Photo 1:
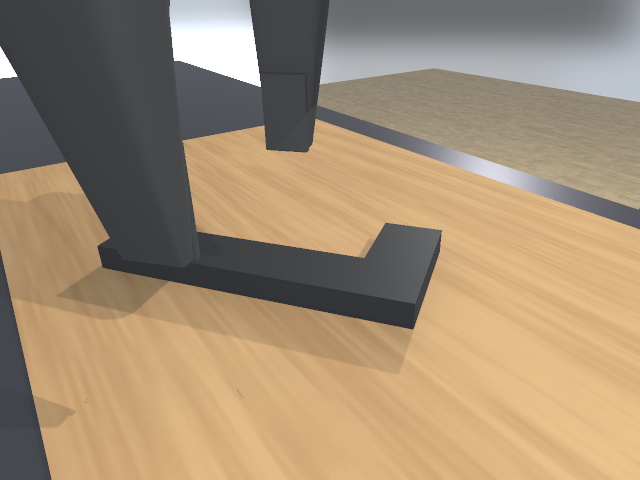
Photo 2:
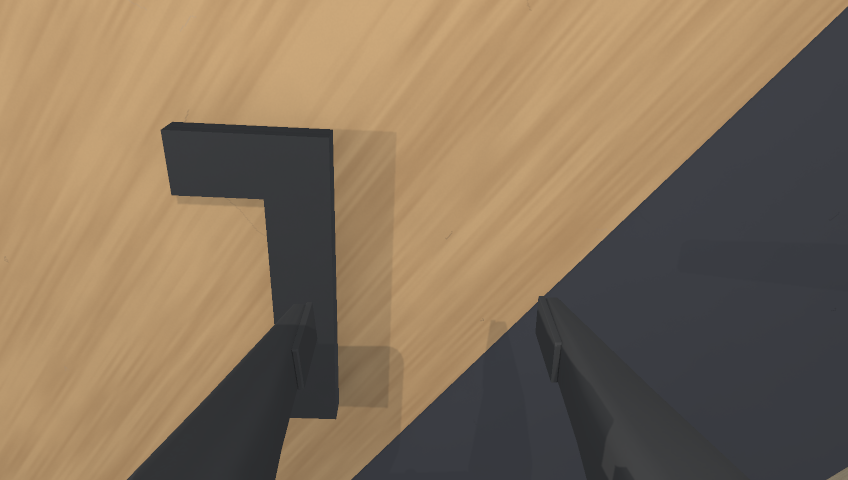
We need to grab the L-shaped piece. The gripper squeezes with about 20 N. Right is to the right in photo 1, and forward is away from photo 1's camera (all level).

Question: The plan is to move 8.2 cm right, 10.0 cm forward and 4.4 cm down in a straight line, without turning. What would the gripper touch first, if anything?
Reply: Nothing
